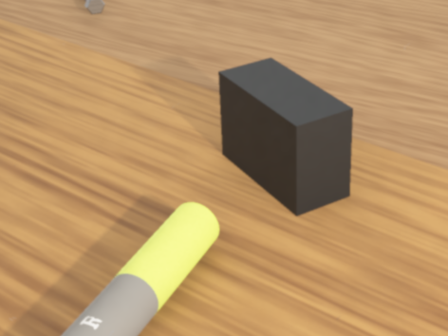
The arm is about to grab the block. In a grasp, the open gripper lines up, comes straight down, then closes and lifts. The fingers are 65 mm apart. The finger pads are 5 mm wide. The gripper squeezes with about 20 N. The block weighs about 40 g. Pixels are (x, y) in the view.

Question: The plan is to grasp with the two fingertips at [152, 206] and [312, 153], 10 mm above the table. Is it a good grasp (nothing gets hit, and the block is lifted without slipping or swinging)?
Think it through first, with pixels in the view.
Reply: Way in: a finger hits the block at [311, 89].
Answer: No
